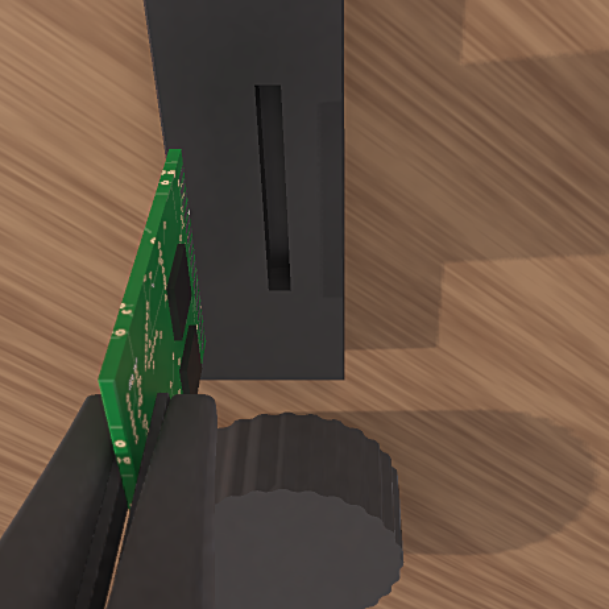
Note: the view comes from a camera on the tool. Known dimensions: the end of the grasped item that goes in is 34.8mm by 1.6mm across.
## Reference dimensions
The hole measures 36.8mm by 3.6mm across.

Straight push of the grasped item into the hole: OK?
Not yet. Move the grasped item 11 mm right and 6 mm to the near side. Then push it straight in.
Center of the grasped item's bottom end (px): (189,252)
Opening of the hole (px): (274,196)
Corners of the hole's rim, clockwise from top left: (254,85), (280,85), (290,290), (268,290)
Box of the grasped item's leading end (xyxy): [169, 148, 206, 340]
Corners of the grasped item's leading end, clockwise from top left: (169,148), (181,148), (206,340), (196,340)
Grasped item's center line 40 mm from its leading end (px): (138,473)
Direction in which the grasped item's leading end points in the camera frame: [0.00, -0.60, 0.80]
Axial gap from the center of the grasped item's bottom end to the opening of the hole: 9 mm
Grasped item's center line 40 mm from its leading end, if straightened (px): (138,473)
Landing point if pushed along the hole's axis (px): (197,217)
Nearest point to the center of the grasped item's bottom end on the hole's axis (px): (270,231)
